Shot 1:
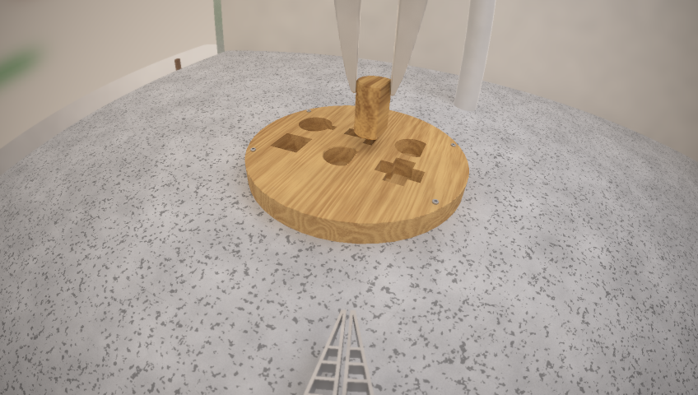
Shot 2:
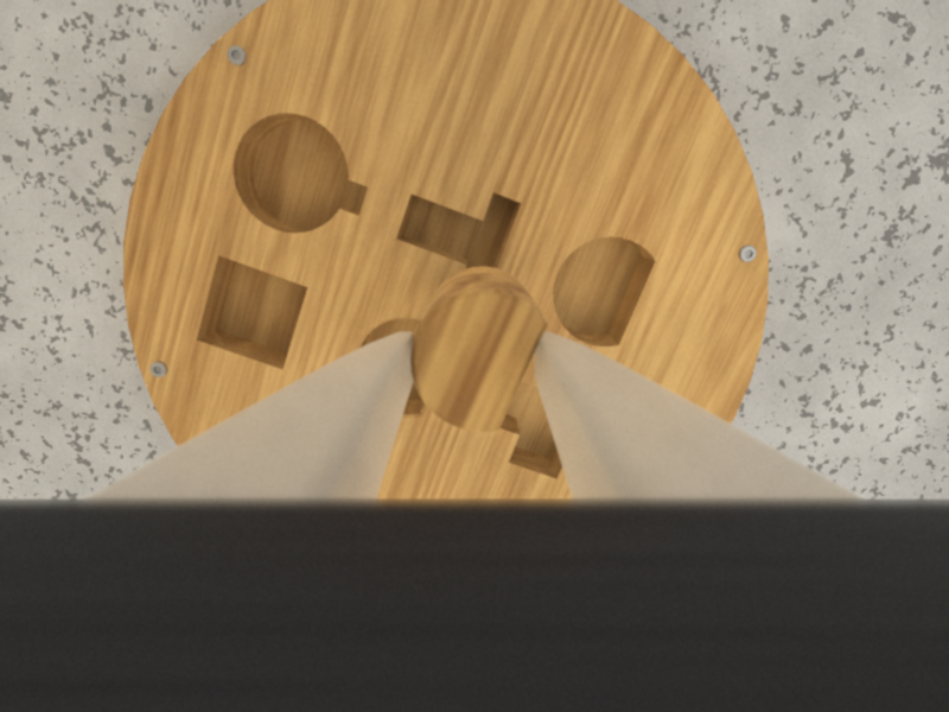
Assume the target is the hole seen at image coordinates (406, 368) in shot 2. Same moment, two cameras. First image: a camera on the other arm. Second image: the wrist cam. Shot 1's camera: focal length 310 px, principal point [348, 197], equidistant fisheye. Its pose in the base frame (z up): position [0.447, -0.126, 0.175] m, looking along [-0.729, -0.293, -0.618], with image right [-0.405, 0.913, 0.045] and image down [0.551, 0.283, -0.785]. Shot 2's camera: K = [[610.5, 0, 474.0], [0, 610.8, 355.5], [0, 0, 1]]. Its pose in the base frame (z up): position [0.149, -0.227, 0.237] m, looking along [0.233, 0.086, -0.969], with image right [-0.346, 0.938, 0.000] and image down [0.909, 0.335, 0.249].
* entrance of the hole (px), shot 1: [342, 155]
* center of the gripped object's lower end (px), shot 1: [372, 132]
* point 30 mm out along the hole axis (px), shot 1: [343, 126]
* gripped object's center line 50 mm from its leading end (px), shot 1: [376, 83]
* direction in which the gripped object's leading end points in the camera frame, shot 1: [-0.04, 0.78, 0.62]
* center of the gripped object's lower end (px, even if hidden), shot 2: [481, 321]
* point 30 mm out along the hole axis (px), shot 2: [395, 393]
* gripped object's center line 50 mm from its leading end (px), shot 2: [484, 361]
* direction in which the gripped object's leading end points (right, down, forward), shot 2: [0.00, -0.25, 0.97]
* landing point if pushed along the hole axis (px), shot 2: [481, 312]
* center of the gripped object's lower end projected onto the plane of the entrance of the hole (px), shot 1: [370, 147]

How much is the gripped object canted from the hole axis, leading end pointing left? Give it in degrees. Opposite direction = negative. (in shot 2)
0

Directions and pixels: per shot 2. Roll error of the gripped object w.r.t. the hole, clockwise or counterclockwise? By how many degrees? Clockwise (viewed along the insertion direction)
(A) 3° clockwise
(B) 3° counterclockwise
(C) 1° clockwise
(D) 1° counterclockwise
A

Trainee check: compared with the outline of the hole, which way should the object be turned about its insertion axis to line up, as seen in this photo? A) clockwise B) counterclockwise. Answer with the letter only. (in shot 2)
B

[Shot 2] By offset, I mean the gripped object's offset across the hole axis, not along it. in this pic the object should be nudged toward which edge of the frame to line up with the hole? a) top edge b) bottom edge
b

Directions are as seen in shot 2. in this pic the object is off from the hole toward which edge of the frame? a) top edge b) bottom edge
a

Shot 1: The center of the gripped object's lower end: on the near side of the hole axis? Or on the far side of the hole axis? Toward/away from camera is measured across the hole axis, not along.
far side

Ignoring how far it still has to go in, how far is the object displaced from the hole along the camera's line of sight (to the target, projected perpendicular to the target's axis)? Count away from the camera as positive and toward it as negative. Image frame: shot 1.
+20.3 mm
